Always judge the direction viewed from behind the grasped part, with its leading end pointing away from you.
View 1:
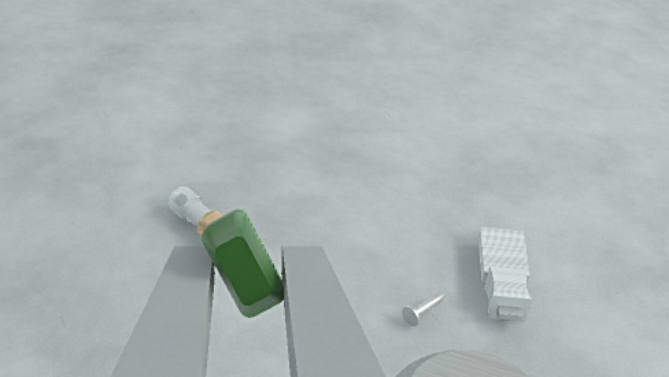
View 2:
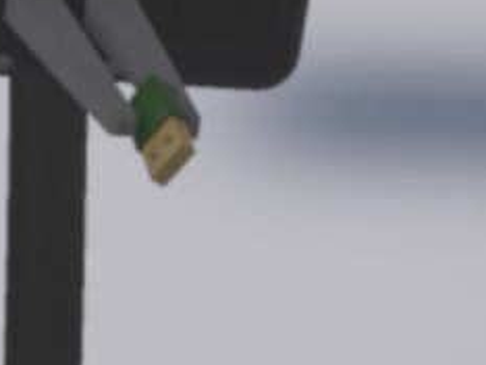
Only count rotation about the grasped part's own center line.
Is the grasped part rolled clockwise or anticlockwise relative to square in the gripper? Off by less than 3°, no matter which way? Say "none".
anticlockwise
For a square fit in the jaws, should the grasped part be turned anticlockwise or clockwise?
clockwise
